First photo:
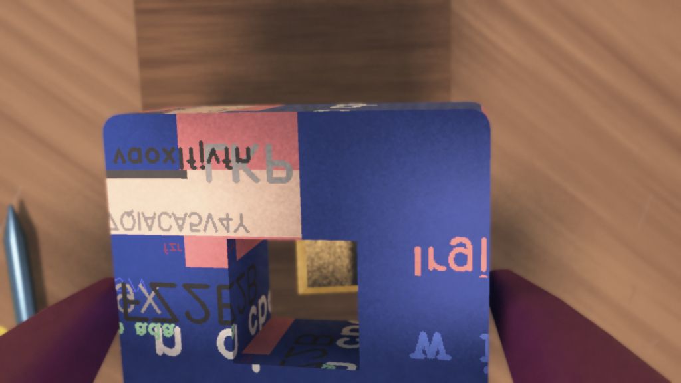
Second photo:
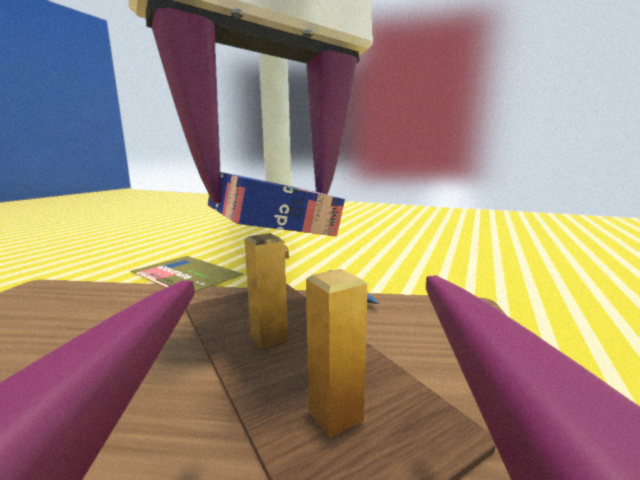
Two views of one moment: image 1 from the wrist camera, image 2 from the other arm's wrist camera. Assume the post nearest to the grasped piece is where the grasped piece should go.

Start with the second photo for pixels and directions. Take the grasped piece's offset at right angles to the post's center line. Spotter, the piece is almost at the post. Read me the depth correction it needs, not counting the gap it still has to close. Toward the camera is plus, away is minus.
+1.3 mm

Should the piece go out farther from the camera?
No

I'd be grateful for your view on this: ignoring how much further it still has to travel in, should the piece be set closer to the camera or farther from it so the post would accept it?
closer

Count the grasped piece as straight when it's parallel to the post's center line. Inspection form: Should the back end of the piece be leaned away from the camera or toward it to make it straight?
The back end should be leaned 4° toward the camera.

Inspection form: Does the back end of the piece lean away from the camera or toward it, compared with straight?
The back end leans 4° away from the camera.

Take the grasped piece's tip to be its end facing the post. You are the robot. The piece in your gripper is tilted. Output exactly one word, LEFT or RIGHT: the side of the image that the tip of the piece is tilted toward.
LEFT

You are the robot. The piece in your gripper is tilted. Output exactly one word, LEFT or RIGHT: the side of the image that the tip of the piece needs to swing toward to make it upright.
RIGHT

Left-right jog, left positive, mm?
3.2 mm

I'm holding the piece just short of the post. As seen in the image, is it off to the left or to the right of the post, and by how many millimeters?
To the right, 3.2 mm

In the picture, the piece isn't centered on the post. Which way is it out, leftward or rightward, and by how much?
Rightward, 3.2 mm
